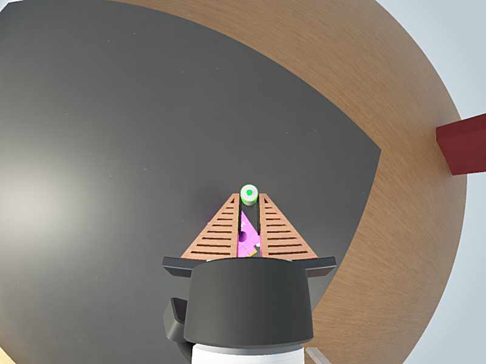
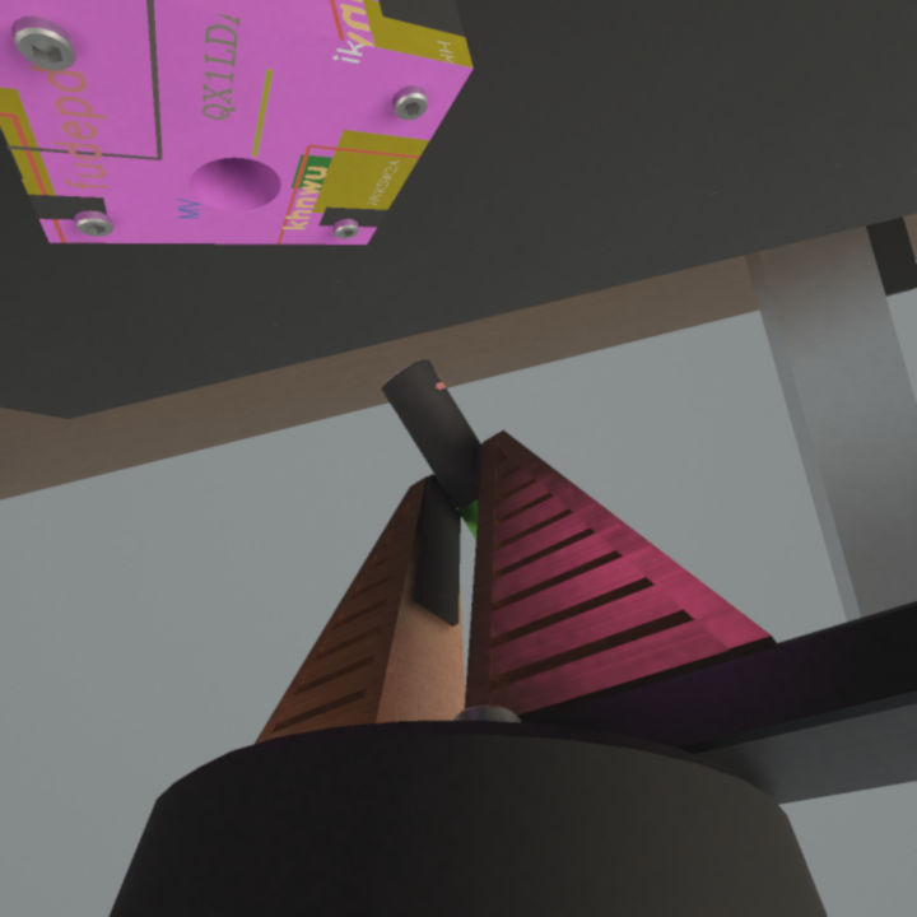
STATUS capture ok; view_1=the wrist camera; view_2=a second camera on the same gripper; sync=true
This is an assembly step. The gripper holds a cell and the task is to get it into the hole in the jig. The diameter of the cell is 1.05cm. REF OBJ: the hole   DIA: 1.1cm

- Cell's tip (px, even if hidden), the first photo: (249, 203)
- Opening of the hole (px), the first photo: (241, 236)
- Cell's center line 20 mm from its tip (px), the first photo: (249, 199)
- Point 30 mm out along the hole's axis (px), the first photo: (249, 244)
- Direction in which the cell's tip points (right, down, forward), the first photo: [0.03, 0.25, 0.97]
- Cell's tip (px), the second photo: (404, 373)
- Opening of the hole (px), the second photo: (237, 186)
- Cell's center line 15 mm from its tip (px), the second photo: (447, 441)
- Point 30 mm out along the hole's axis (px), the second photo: (294, 412)
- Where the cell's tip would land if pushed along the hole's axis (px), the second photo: (375, 260)
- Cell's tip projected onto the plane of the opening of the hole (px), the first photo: (243, 202)

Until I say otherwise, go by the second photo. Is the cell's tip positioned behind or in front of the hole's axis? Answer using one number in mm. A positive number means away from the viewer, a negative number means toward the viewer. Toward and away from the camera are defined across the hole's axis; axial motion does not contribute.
28

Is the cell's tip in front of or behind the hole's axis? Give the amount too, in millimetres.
28 mm behind

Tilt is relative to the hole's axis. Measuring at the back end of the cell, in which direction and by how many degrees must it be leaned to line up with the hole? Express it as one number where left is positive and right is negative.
+18°

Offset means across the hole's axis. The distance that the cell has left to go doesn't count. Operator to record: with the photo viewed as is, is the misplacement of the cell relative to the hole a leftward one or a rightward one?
Rightward

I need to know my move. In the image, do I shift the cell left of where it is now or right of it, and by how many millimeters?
Left of it, 17 mm

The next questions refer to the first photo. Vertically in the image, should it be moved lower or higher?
Lower

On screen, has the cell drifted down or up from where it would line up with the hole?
Up
